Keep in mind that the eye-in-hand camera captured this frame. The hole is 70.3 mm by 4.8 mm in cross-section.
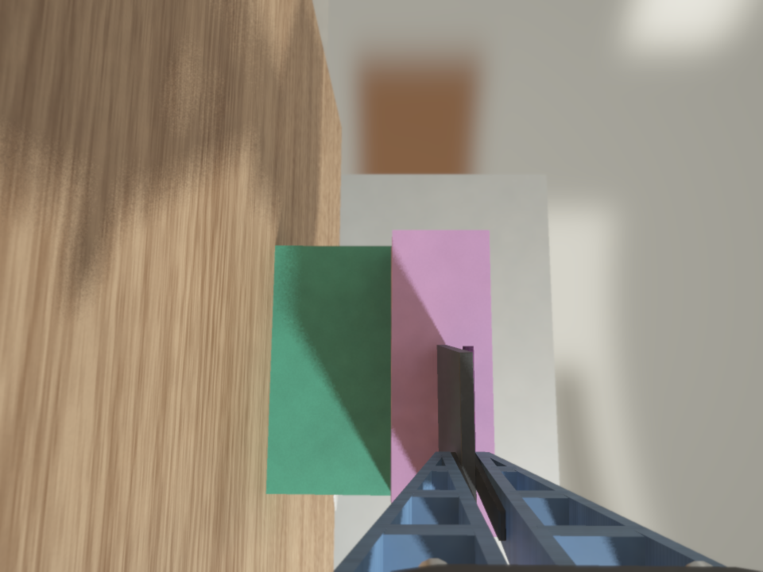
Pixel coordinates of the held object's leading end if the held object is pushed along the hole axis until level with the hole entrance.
x=442, y=428
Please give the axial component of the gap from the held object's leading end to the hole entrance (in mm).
0.1 mm
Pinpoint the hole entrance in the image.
x=469, y=430
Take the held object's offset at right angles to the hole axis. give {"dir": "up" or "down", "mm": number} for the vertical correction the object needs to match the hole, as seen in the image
{"dir": "down", "mm": 0.8}
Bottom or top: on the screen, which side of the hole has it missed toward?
top
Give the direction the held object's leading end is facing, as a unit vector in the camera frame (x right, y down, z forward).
[0.02, 0.11, 0.99]
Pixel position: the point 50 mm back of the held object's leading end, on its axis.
x=466, y=471
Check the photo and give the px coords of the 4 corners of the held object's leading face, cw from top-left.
x=436, y=344, x=446, y=344, x=449, y=515, x=439, y=515
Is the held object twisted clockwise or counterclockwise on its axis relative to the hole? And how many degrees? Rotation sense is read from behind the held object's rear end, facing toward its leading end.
Counterclockwise, 0.4°
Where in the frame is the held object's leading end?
x=443, y=428
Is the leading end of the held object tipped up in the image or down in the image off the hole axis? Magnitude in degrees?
0.0°
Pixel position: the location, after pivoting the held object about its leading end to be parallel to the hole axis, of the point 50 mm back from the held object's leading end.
x=466, y=471
